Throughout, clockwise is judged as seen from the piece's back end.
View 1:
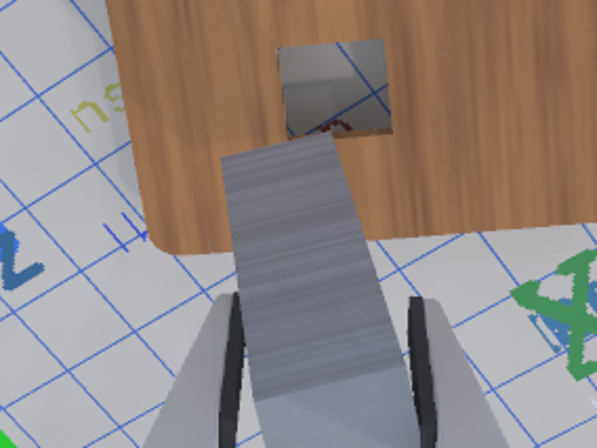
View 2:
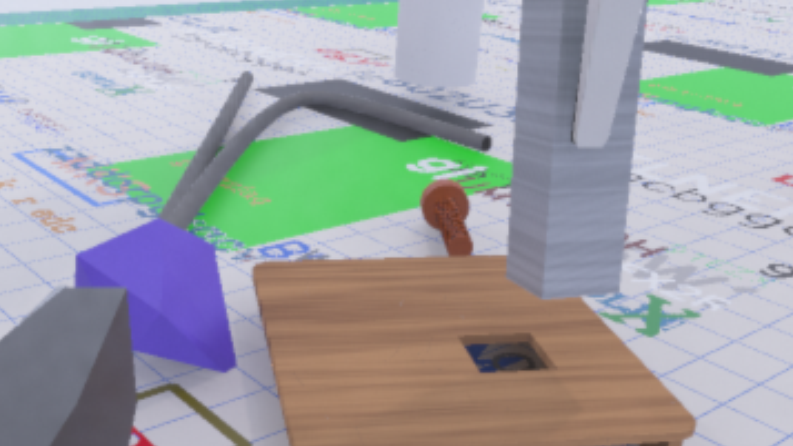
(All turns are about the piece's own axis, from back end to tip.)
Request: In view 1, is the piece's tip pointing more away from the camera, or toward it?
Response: Away
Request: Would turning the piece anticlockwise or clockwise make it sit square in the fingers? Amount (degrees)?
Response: 12° clockwise
